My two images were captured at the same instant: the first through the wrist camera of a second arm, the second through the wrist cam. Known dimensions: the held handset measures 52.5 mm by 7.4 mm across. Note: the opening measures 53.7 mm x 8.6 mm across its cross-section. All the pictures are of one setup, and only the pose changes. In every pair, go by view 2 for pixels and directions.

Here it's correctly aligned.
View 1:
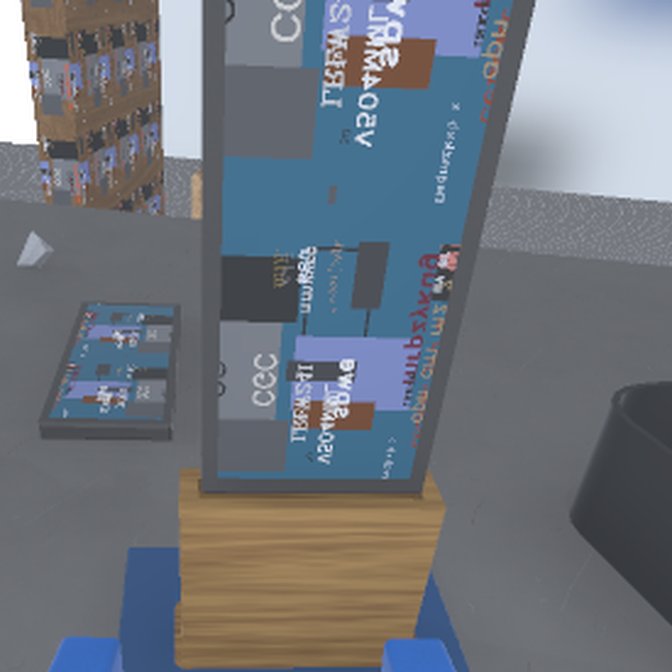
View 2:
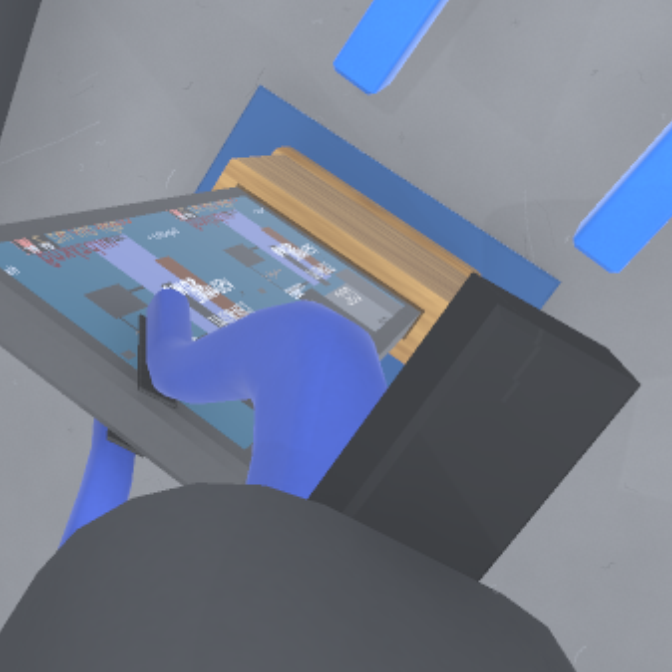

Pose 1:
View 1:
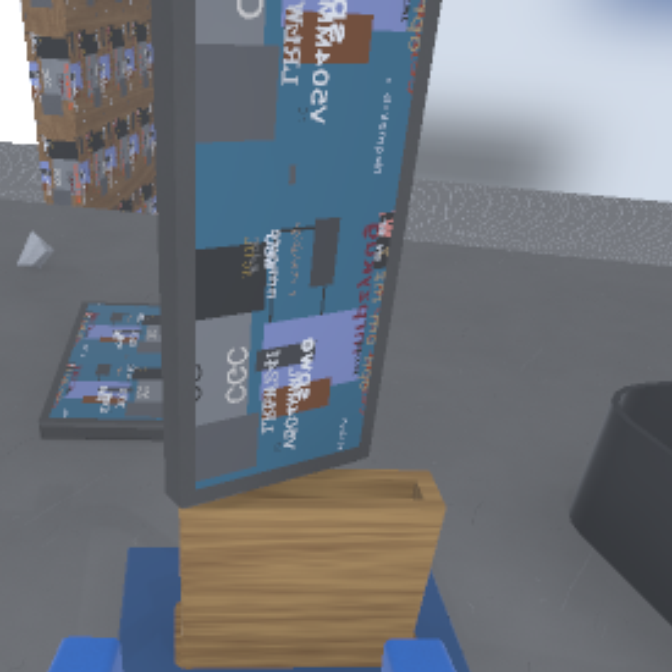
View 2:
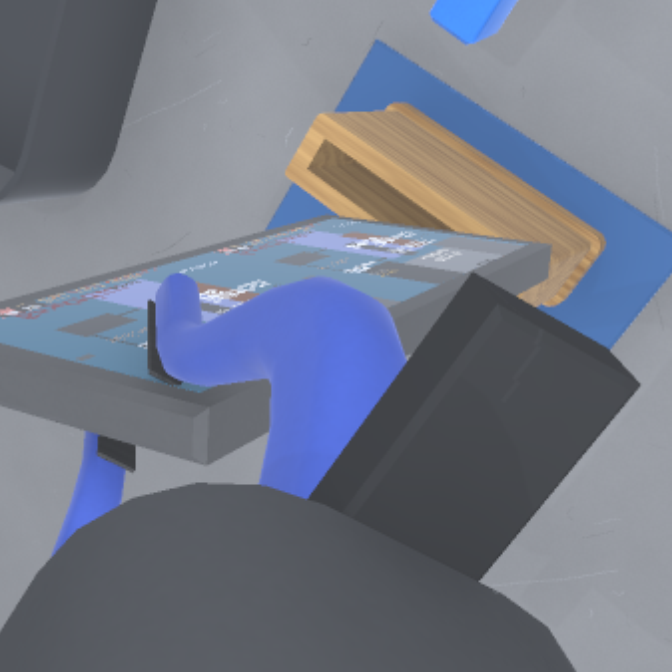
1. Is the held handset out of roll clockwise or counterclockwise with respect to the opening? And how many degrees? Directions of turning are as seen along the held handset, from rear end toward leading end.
Counterclockwise, 28°

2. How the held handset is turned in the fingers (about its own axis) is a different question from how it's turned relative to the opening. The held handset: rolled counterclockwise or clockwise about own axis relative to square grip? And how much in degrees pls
Counterclockwise, 27°

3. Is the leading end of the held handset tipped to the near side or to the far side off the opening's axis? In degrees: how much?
Near side, 2°

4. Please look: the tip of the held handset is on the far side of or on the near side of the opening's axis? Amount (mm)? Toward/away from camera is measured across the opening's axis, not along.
Near side, 6 mm

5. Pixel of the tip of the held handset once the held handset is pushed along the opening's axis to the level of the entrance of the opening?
(437, 242)

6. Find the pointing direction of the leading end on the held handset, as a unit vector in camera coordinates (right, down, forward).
[0.59, -0.21, 0.78]

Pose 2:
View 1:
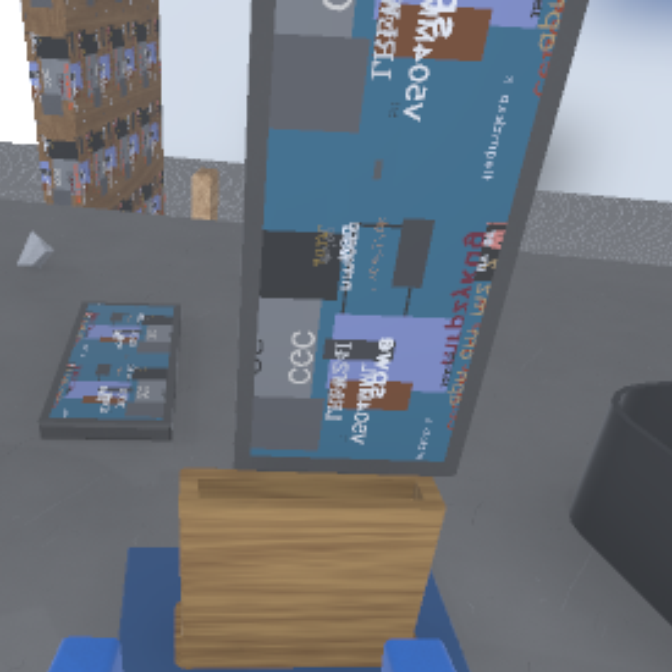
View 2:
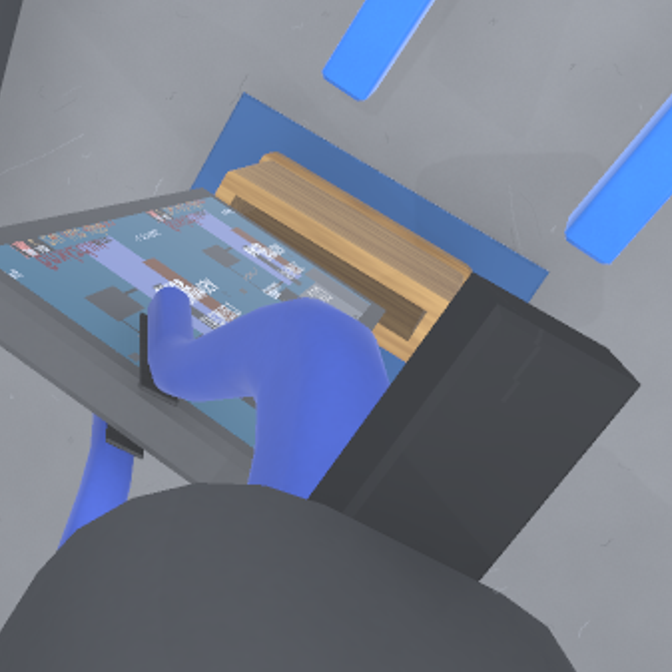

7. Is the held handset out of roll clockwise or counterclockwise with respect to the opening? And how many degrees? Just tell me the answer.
Clockwise, 2°

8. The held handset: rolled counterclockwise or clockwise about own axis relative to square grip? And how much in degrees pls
0°

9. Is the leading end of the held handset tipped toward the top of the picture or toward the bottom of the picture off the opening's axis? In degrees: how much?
Down, 2°

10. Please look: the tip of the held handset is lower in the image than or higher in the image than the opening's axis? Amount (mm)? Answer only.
Higher, 2 mm

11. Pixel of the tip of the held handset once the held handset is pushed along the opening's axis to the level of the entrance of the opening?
(289, 257)

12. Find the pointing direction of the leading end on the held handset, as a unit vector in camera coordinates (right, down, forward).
[0.31, -0.17, 0.94]

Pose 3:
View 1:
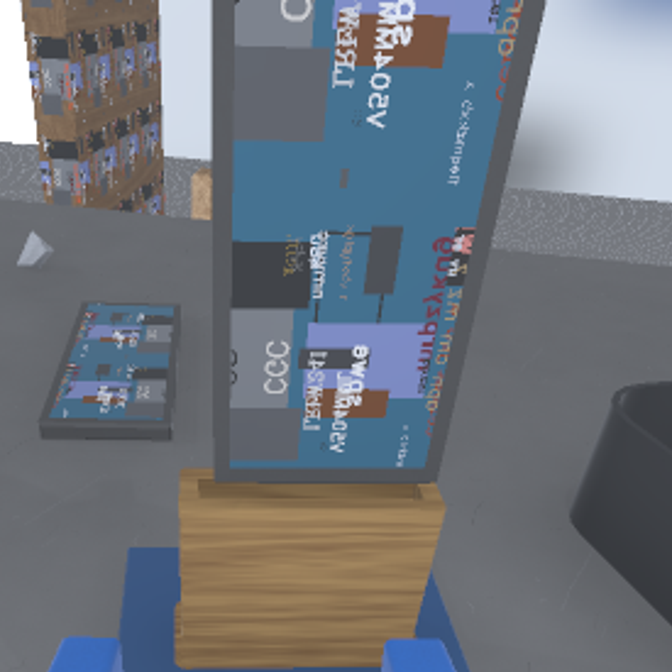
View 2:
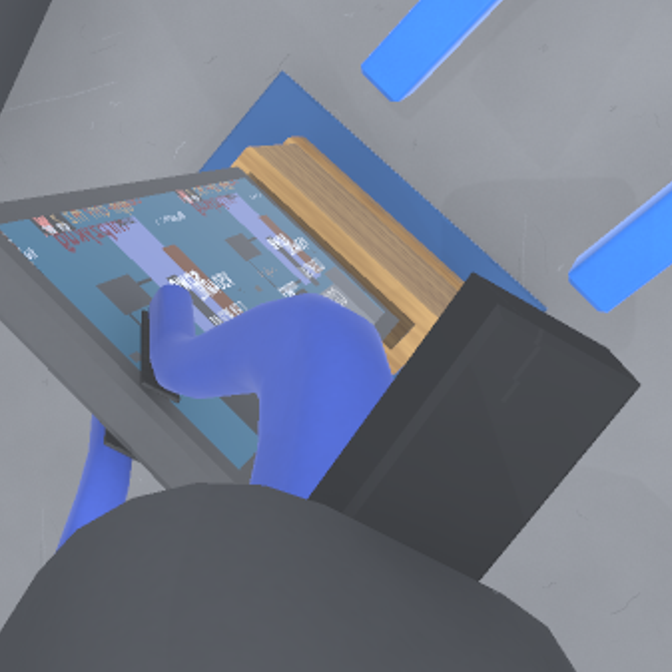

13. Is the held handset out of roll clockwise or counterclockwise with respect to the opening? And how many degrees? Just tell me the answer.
Clockwise, 1°

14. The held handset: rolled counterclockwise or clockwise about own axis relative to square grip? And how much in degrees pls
Clockwise, 10°

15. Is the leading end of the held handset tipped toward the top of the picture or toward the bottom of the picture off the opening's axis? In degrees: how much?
0°

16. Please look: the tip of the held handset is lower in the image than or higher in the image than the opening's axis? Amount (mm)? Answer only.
Higher, 2 mm

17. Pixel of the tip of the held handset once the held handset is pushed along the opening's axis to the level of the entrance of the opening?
(311, 251)

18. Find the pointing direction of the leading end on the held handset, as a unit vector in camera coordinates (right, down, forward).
[0.35, -0.18, 0.92]

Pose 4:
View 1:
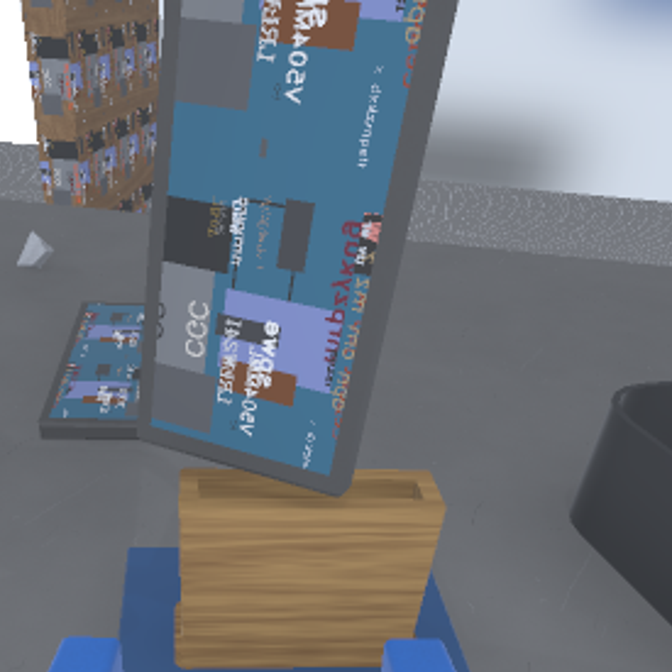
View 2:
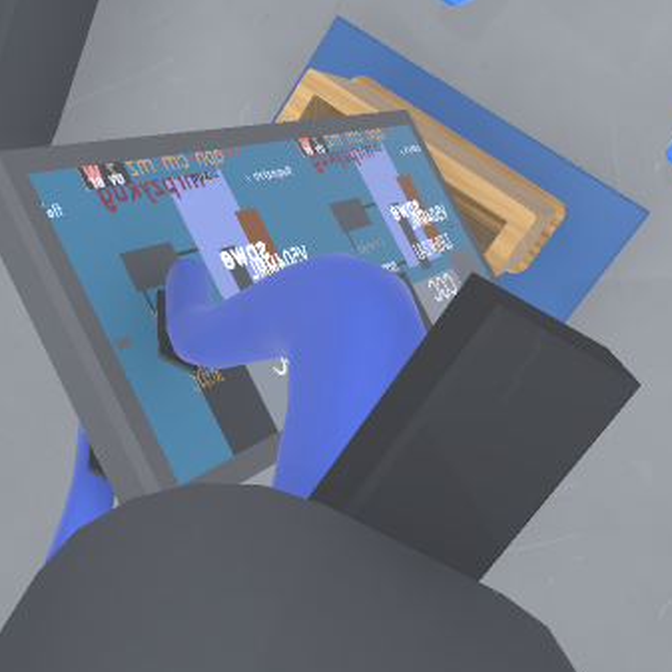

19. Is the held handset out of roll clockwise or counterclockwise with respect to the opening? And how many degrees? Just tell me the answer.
Clockwise, 27°

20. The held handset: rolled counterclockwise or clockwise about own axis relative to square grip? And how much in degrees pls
Clockwise, 28°

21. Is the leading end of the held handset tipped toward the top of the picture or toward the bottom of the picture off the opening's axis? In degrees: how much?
Up, 5°

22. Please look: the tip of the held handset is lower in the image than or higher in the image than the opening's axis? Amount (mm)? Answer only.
Lower, 11 mm

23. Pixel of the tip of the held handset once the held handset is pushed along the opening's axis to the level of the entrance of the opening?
(454, 219)

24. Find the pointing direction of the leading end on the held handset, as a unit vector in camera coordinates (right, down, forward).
[0.58, -0.20, 0.79]

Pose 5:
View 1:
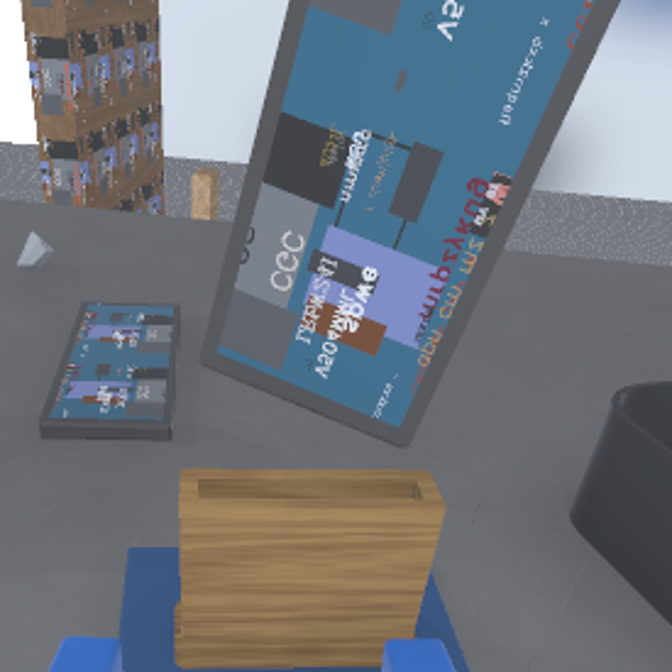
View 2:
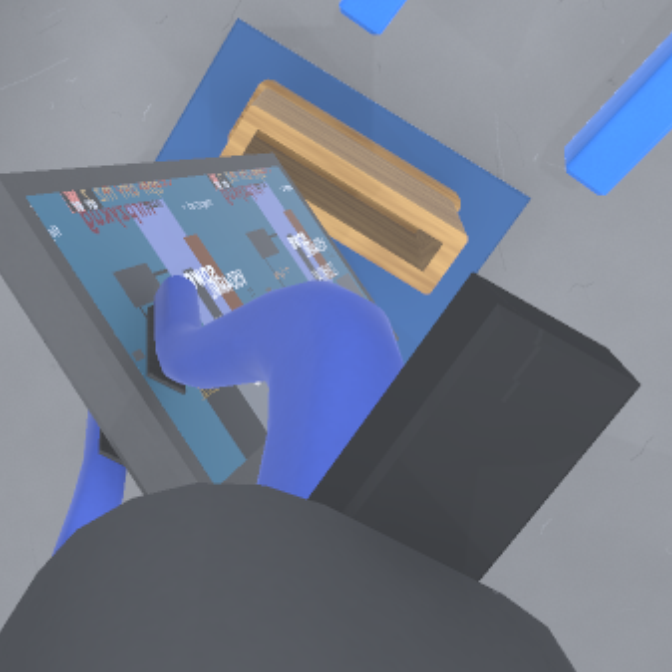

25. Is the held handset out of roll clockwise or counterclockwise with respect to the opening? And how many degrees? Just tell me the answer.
Clockwise, 22°

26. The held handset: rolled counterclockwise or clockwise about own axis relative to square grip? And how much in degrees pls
Clockwise, 22°

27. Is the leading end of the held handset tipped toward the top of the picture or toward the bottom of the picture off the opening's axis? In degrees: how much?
Down, 7°

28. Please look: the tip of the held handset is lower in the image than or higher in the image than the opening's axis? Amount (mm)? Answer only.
Lower, 9 mm

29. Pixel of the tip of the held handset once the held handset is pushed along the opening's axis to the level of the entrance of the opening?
(326, 237)

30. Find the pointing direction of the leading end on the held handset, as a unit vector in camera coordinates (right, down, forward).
[0.37, -0.17, 0.91]
